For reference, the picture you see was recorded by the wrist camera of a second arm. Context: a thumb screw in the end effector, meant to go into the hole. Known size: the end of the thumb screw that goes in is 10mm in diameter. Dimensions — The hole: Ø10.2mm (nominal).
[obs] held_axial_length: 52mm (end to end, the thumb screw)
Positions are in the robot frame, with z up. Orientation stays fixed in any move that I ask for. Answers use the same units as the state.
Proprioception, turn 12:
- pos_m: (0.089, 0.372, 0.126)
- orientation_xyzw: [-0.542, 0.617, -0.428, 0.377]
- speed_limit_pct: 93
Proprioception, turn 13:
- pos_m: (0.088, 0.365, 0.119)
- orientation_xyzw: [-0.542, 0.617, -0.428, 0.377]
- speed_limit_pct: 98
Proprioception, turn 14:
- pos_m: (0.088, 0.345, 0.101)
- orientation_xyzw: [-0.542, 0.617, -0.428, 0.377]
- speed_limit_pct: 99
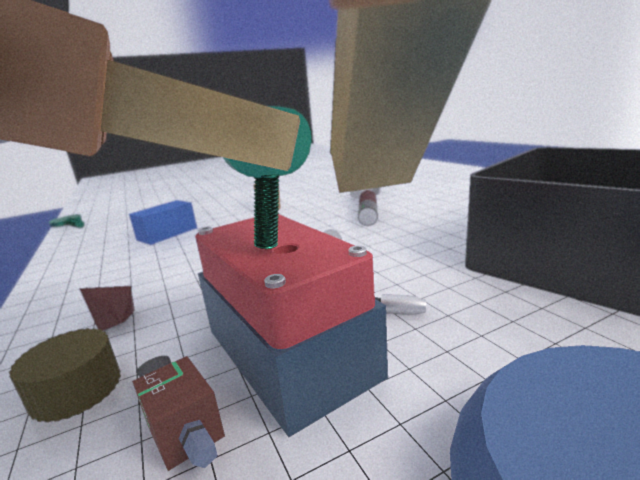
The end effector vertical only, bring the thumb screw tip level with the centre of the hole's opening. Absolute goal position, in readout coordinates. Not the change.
(0.088, 0.345, 0.098)

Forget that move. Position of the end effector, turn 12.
(0.089, 0.372, 0.126)

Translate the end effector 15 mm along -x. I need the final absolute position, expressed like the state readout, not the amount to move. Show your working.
Now at (0.088, 0.345, 0.101)
Move by (-0.015, 0.000, 0.000)
x: 0.088 - 0.015 = 0.073
y: 0.345 + 0.000 = 0.345
z: 0.101 + 0.000 = 0.101
Answer: (0.073, 0.345, 0.101)
